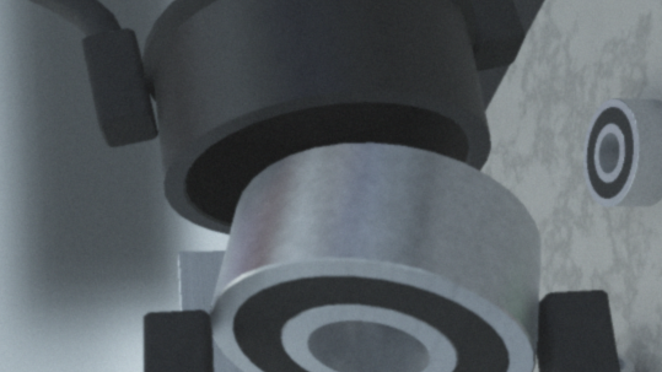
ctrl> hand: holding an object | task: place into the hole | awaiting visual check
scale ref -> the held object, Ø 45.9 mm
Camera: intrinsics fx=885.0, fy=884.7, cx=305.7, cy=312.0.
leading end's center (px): (384, 246)
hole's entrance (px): (327, 177)
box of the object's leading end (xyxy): [236, 143, 540, 323]
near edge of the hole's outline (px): (313, 108)
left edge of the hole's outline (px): (190, 201)
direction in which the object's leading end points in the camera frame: [0.17, -0.85, 0.49]
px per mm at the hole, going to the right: 6.1
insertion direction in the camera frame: [-0.13, -0.95, 0.28]
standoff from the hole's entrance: 15.4 mm
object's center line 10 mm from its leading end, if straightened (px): (395, 309)
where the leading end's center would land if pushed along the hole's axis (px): (369, 154)
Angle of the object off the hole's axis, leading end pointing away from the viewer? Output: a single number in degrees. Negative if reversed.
16
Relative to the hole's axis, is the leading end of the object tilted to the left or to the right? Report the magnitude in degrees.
15 degrees right
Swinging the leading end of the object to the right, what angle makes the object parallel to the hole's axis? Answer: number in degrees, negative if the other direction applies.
-15
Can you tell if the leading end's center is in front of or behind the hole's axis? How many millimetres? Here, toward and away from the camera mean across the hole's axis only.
5.8 mm in front
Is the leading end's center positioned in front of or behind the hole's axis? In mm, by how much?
5.8 mm in front
